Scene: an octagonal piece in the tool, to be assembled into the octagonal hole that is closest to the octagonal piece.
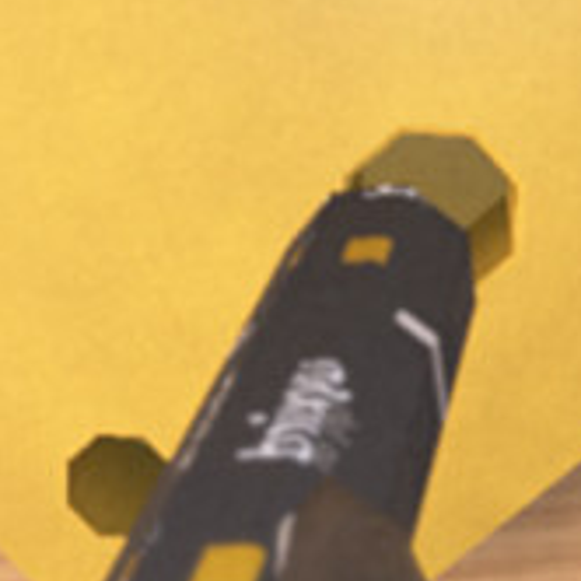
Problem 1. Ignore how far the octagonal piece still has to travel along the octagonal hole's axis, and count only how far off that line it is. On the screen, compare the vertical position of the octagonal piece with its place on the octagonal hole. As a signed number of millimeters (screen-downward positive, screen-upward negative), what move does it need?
+4.4 mm

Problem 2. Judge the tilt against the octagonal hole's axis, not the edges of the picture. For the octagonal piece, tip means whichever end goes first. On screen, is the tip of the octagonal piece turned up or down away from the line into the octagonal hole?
up

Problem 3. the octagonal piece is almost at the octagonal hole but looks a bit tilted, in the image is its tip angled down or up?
its tip is angled up.

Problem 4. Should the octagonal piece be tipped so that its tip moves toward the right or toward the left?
Its tip should move toward the left.

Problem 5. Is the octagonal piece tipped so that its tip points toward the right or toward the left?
Its tip points toward the right.

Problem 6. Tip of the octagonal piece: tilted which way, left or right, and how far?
6° to the right

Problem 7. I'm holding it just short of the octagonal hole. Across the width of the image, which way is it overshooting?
To the left.

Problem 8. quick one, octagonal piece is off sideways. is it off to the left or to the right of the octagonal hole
to the left
